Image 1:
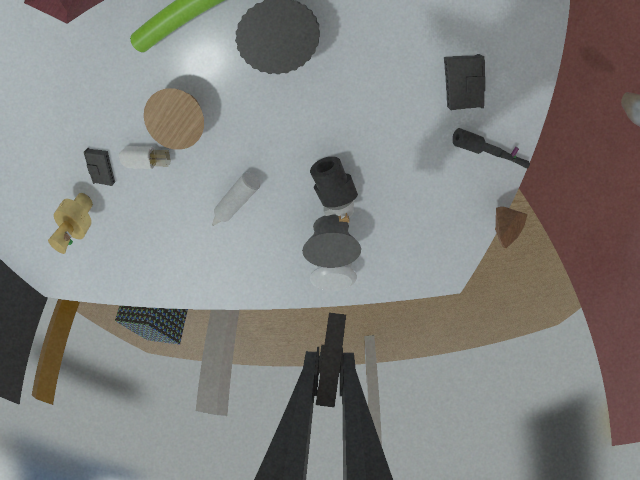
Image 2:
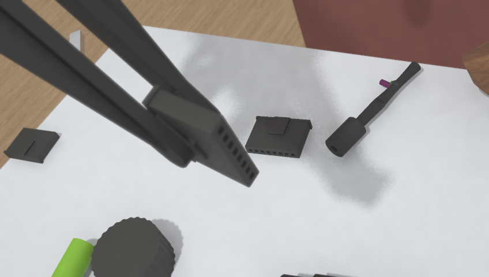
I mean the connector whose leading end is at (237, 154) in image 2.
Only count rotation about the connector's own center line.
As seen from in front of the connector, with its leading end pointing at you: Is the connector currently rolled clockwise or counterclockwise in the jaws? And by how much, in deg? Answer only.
counterclockwise, 6 degrees

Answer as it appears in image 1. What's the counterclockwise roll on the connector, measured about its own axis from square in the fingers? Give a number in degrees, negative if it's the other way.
-6

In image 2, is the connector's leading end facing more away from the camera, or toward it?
toward

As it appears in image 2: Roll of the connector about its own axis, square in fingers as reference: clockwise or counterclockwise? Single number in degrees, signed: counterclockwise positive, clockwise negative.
6
